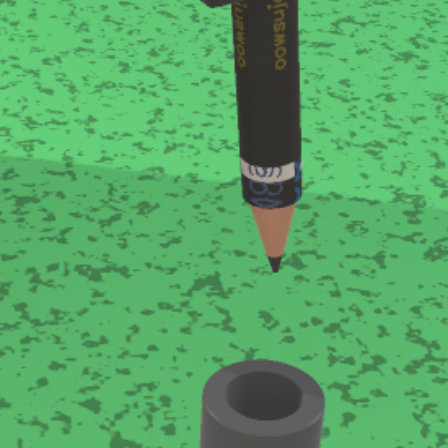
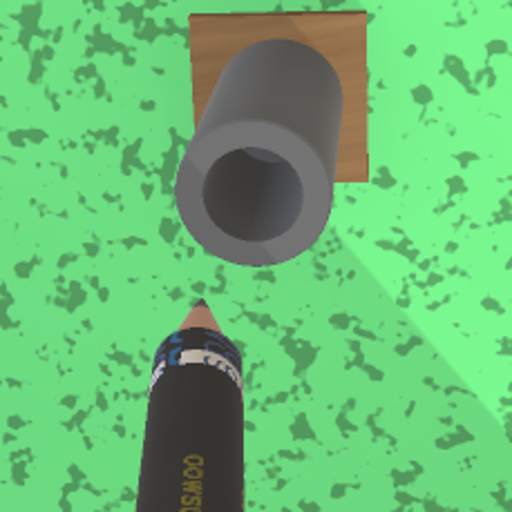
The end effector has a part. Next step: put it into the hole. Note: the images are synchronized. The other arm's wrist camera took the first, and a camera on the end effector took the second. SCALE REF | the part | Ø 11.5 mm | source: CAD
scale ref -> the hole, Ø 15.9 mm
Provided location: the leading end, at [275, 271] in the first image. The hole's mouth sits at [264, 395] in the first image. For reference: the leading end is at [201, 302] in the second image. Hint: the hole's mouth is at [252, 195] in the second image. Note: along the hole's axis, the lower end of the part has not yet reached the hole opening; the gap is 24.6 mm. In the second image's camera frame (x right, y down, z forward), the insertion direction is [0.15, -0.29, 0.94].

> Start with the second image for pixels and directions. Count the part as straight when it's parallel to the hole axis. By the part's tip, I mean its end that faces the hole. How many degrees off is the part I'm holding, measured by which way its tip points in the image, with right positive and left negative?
-7°
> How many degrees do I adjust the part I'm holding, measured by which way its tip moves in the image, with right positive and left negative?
7°
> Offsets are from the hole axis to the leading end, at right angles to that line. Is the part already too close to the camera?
No
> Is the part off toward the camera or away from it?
away
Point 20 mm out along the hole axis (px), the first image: [271, 314]
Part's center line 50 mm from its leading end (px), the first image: [265, 37]
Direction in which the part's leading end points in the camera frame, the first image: [0.04, 0.82, 0.57]
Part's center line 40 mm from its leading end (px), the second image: [192, 467]
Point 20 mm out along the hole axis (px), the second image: [238, 244]
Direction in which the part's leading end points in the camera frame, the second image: [0.04, -0.32, 0.95]
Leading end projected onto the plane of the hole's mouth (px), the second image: [222, 235]
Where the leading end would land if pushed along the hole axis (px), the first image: [266, 370]
